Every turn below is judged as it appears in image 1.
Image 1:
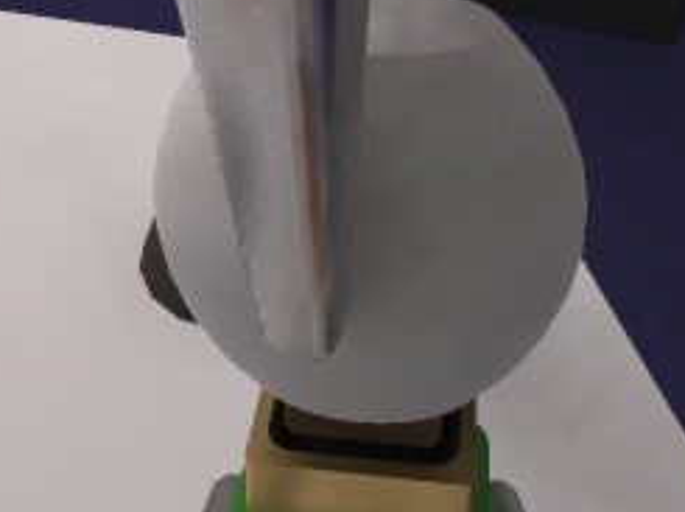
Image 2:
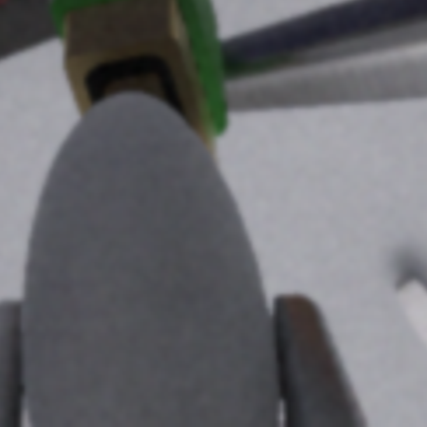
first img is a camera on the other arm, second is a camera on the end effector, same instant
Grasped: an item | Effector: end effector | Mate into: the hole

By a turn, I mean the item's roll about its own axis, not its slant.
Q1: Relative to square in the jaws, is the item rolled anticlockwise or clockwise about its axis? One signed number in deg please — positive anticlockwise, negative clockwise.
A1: 13.1

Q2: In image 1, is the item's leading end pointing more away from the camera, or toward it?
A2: away
